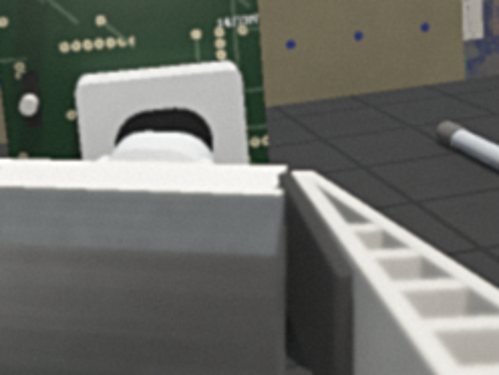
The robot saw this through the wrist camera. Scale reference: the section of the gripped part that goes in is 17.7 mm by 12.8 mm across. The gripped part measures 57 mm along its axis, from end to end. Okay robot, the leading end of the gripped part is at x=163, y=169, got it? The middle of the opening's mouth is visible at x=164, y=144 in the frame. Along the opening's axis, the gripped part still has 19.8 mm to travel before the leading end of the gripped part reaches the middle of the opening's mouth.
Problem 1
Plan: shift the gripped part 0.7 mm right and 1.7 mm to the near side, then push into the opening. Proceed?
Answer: Not yet. That move goes the wrong way. Tilt the gripped part's tail end 13 deg right, pivoting on its tip. Turn it 3 deg counterclockwise, as seen from its tail end. Shift the gripped part 0.7 mm right and 1.7 mm to the far side. Then push it straight in.
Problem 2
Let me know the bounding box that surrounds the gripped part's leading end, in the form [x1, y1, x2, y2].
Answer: [114, 132, 214, 204]
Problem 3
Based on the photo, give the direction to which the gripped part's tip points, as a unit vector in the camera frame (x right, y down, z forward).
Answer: [0.21, -0.18, 0.96]
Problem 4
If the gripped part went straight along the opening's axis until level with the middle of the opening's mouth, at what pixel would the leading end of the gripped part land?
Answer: x=158, y=136
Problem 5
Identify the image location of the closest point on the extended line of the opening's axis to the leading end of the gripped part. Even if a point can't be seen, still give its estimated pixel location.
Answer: x=169, y=178
